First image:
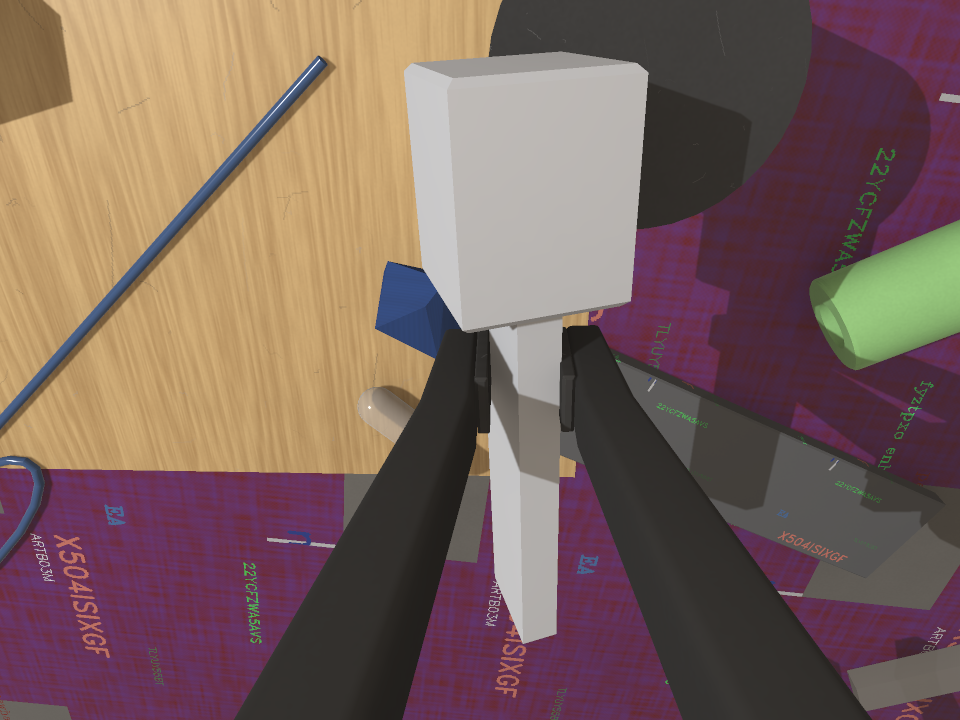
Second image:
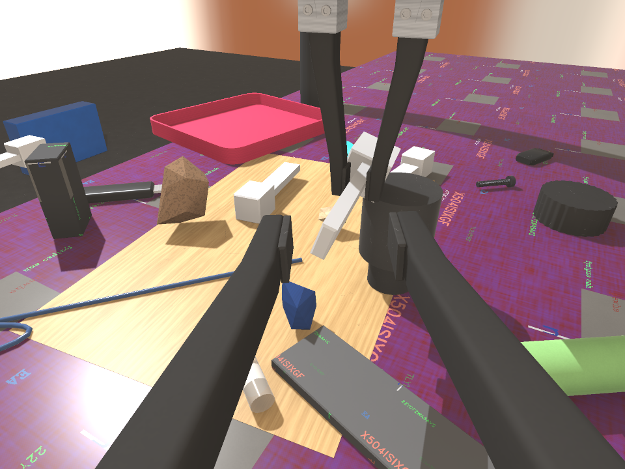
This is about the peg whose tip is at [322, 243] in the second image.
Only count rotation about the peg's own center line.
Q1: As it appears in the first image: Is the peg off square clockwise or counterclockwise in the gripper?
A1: Counterclockwise
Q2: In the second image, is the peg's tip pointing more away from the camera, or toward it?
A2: Toward
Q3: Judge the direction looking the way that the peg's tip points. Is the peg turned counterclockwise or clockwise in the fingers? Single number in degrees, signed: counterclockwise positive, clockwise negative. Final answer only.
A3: 19
